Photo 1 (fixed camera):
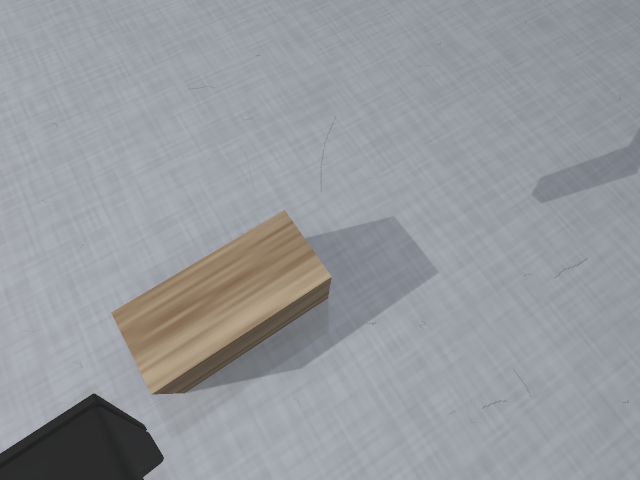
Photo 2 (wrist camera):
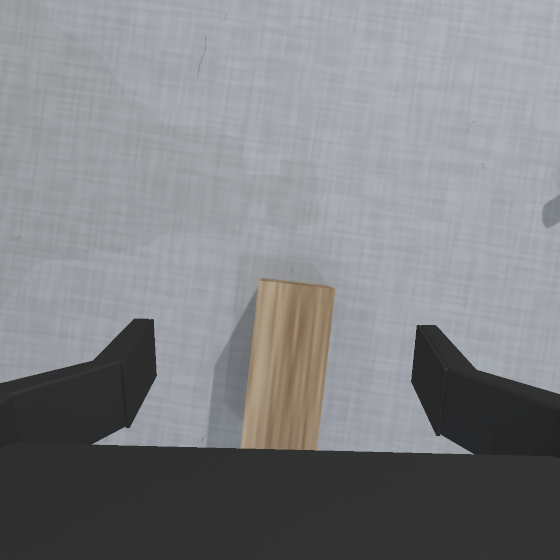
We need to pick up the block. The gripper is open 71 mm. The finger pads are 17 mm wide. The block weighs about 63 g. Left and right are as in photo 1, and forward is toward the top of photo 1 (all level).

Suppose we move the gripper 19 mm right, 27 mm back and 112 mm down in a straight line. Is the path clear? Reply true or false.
false
